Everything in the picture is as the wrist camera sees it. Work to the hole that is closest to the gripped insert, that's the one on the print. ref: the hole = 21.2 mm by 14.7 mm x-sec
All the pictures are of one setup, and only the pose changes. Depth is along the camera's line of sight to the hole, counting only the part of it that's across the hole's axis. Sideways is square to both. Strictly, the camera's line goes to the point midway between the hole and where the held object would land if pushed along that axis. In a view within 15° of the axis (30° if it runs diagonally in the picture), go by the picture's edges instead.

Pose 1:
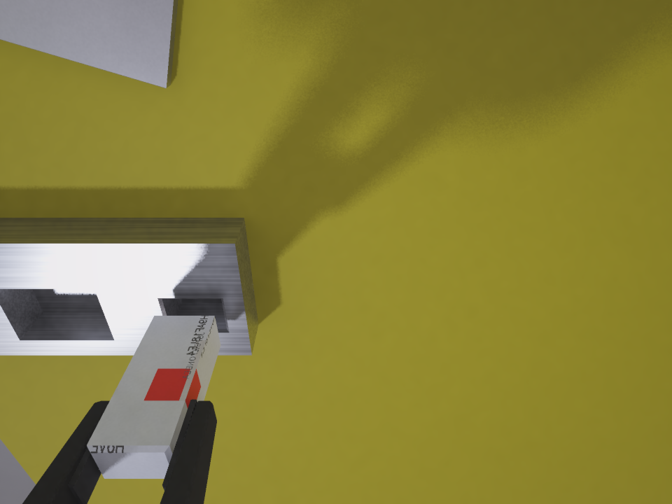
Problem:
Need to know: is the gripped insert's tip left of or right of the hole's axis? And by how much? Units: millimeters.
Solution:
0.0 mm
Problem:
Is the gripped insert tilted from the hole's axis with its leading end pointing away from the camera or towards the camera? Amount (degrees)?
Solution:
0°
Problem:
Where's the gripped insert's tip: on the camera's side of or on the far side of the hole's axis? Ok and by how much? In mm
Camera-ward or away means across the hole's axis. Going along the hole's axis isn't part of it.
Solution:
0.0 mm
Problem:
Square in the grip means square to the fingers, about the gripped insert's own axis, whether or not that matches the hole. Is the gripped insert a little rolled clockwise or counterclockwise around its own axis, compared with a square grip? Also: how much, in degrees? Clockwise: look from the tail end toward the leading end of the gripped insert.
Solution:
0°
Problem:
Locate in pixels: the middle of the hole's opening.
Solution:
(194, 315)
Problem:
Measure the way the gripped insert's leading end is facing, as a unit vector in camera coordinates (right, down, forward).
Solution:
[0.00, -0.55, 0.84]
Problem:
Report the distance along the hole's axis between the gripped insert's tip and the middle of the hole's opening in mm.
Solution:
6.6 mm

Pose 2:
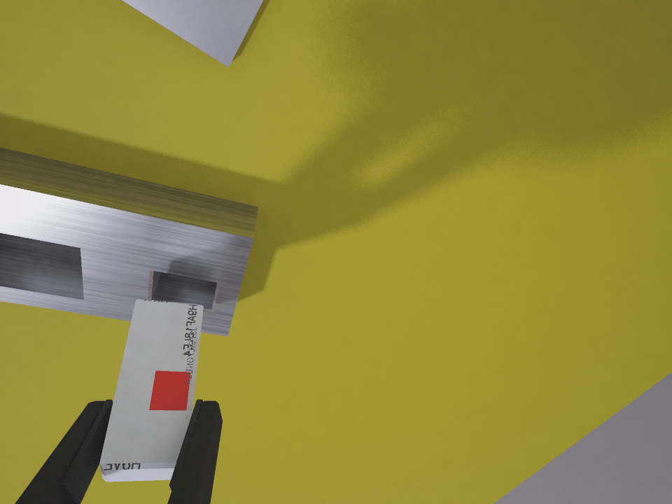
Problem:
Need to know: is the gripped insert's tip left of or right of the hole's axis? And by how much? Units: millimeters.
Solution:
2.5 mm left
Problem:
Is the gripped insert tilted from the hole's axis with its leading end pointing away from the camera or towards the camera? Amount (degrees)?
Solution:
7° towards
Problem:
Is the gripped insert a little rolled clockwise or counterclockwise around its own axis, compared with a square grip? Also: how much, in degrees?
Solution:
19° clockwise
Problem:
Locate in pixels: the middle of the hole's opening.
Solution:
(183, 293)
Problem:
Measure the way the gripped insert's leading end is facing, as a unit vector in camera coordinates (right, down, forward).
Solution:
[-0.11, -0.77, 0.63]
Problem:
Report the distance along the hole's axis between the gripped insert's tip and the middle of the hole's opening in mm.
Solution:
8.8 mm

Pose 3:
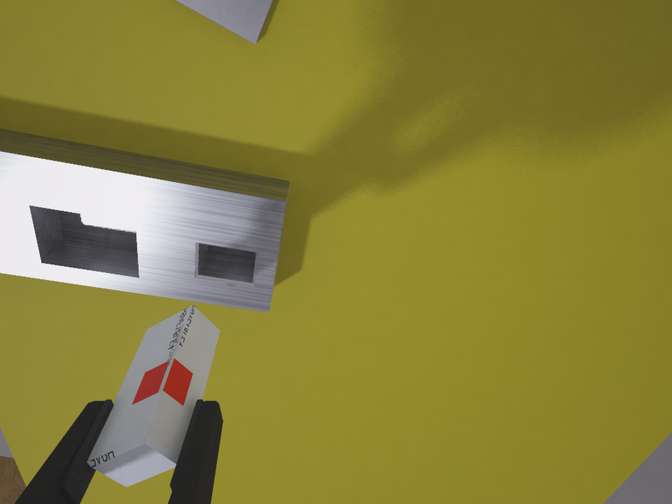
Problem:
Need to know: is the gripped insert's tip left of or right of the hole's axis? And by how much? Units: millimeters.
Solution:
5.5 mm left
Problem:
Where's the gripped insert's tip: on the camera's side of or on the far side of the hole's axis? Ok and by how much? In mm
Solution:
14.7 mm to the far side
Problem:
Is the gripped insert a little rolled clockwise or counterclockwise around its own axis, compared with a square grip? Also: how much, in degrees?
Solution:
31° counterclockwise
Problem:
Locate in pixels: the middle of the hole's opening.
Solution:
(225, 265)
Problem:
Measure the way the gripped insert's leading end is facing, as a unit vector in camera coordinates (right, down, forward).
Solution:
[-0.04, -0.56, 0.83]
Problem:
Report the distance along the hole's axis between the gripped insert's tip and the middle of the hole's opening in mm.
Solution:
22.3 mm

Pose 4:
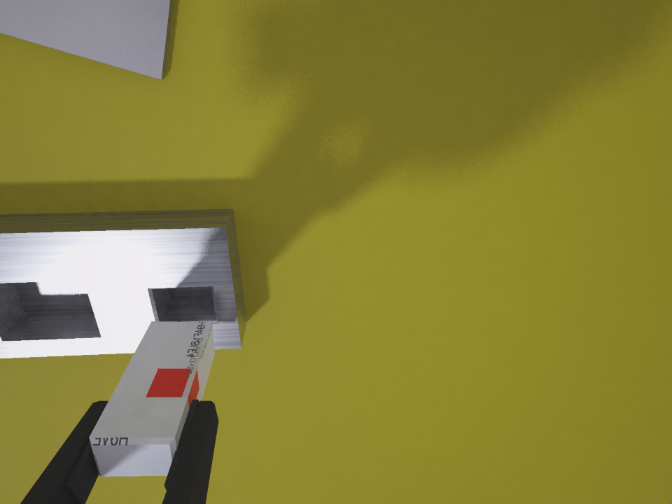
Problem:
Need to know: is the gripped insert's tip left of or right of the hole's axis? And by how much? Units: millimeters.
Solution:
4.2 mm right
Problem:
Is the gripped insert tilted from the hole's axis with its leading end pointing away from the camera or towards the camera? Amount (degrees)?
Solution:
0°
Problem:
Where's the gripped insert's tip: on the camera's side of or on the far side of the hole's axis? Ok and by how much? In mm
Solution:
5.2 mm to the far side
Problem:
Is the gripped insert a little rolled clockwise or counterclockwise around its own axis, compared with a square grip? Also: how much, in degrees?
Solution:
4° clockwise
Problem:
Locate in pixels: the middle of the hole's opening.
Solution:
(184, 306)
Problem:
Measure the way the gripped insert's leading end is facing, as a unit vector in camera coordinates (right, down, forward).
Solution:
[-0.06, -0.45, 0.89]
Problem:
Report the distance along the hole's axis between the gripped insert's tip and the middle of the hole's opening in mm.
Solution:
8.9 mm

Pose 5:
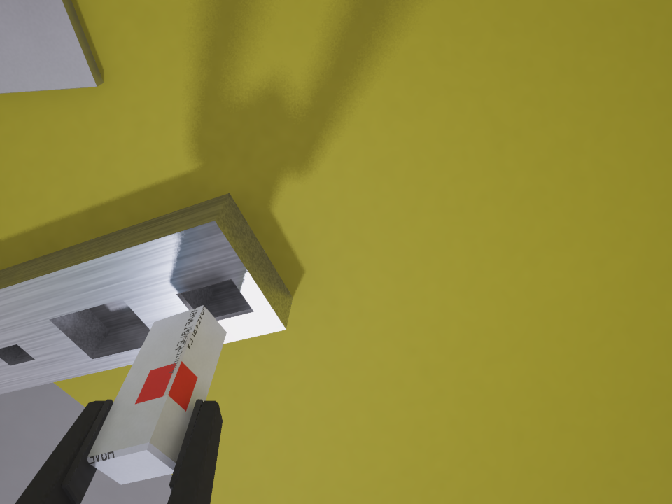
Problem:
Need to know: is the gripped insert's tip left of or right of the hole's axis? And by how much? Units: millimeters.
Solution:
4.5 mm left
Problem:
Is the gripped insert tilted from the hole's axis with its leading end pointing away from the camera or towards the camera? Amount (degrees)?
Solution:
2° away
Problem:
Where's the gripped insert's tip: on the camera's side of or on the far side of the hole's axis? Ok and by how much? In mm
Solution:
4.6 mm to the far side
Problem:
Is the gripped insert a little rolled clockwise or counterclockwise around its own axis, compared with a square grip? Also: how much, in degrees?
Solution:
24° counterclockwise
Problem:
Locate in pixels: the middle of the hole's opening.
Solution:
(215, 303)
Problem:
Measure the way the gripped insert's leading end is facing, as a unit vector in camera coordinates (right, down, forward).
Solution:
[0.03, -0.60, 0.80]
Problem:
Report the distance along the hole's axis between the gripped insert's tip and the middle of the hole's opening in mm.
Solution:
9.0 mm

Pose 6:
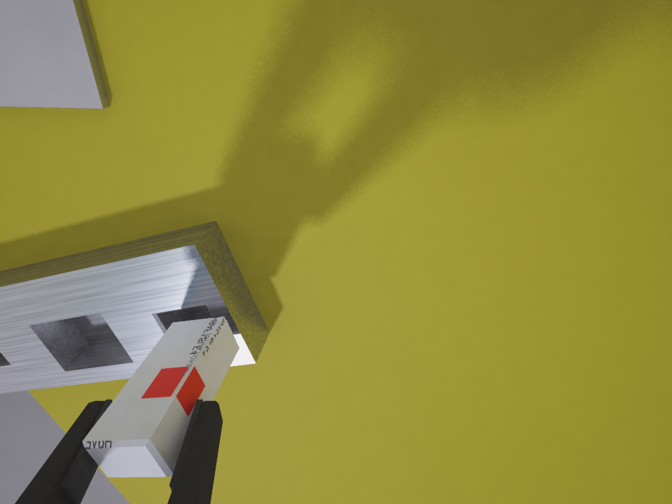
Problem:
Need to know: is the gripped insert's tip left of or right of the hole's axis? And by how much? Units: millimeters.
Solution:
6.7 mm right
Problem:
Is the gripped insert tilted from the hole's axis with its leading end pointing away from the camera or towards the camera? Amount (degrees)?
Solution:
1° away
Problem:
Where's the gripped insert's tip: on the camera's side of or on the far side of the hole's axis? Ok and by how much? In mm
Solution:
5.7 mm to the camera's side
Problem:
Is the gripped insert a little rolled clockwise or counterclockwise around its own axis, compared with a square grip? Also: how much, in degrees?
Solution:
15° counterclockwise
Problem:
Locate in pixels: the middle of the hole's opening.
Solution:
(188, 327)
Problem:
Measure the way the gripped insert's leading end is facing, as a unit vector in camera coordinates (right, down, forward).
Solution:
[0.16, -0.49, 0.85]
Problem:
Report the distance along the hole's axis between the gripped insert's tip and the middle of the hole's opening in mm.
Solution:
2.9 mm

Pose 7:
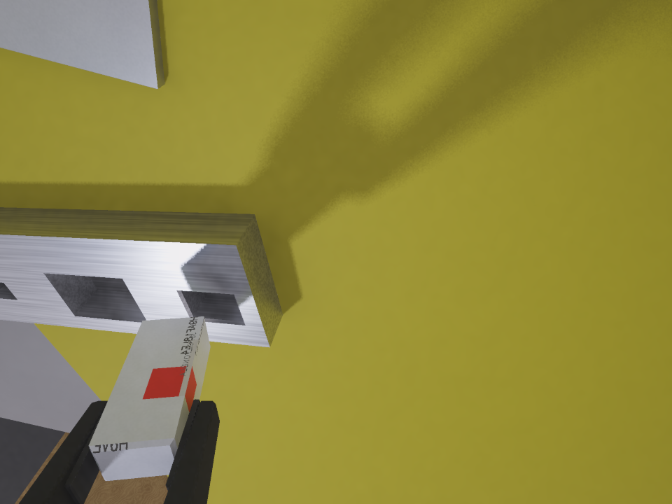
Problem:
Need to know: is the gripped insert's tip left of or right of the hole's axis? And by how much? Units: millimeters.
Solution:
5.9 mm left
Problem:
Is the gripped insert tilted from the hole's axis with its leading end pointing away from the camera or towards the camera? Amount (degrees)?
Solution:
18° away
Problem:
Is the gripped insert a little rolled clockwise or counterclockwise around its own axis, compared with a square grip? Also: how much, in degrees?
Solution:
0°
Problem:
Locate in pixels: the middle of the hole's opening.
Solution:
(211, 308)
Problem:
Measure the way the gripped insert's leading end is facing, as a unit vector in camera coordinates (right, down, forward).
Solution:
[-0.11, -0.51, 0.86]
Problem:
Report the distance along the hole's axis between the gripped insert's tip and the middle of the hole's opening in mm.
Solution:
13.0 mm
